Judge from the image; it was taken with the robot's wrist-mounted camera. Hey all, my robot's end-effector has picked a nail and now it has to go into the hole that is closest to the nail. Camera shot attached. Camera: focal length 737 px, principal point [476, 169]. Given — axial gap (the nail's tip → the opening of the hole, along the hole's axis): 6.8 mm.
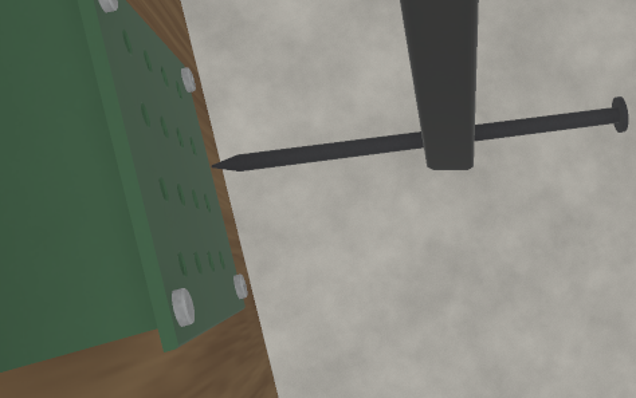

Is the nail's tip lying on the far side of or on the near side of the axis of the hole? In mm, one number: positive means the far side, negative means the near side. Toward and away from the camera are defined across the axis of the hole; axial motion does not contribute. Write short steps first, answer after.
Leading end at [211, 166], hole at [181, 194]
Gap along the axis ≈ 6.8 mm
Pushed straight in, it lands at [174, 175]
Its miss has a component of 1.8 px to the near side
Scale that way ≈ 1.07 px/mm
Offset = 1.8 / 1.07 = 1.7 mm
=> -1.7
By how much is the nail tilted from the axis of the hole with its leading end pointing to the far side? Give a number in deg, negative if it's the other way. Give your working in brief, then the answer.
If it were straight, the nail would be seen about 82° from end-on
It's seen about 78° from end-on
Its back end leans 82 - 78 = 4° to the near side, so its leading end points to the far side
=> 4
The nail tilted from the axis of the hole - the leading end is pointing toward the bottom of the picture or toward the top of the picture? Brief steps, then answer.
Leading end at [211, 166]
50 mm back along its center line: [477, 132]
If it were straight, that would be at [468, 104]
The difference has a component of 29.7 px toward the bottom of the picture
At about 5.11 px/mm, that's 29.7 / 5.11 = 5.8 mm
Its back end leans asin(5.8 / 50) = 7° that way, so its leading end points toward the top of the picture
=> Up
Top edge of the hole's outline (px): [178, 184]
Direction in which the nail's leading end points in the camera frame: [-0.98, 0.13, -0.12]
